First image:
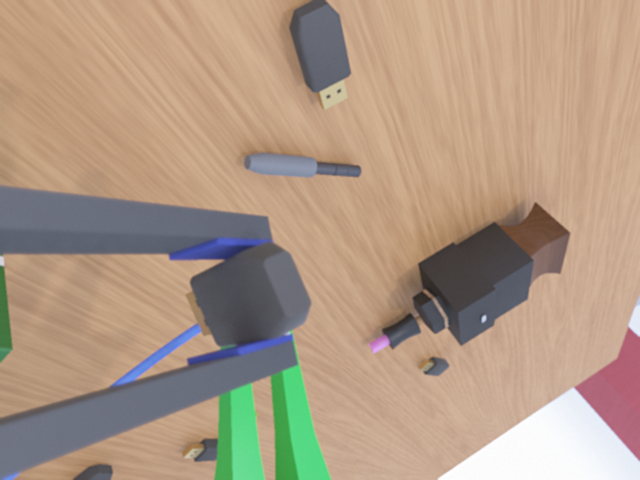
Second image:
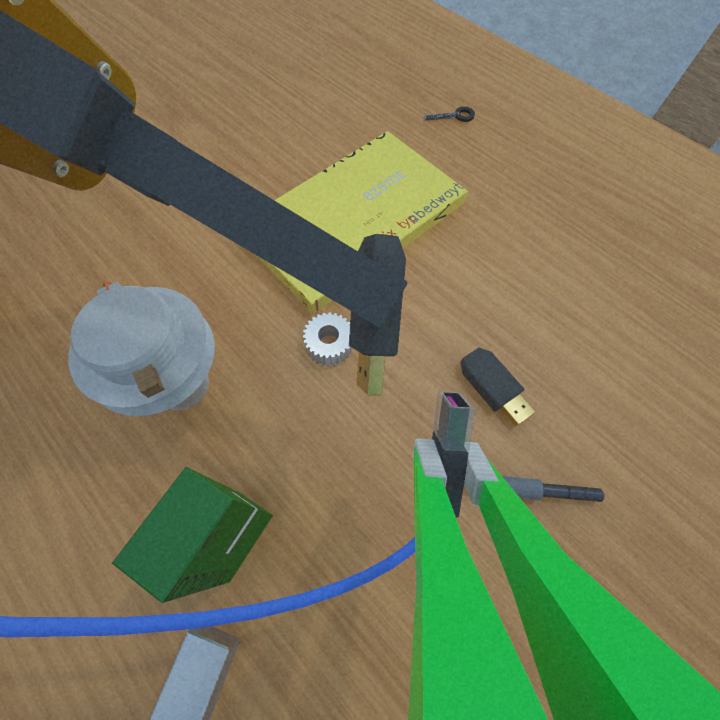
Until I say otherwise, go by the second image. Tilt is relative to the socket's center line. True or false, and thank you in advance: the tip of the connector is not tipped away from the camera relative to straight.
True
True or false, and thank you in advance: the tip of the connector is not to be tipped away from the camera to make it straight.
False
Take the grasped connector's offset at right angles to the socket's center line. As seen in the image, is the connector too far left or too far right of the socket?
Too far left
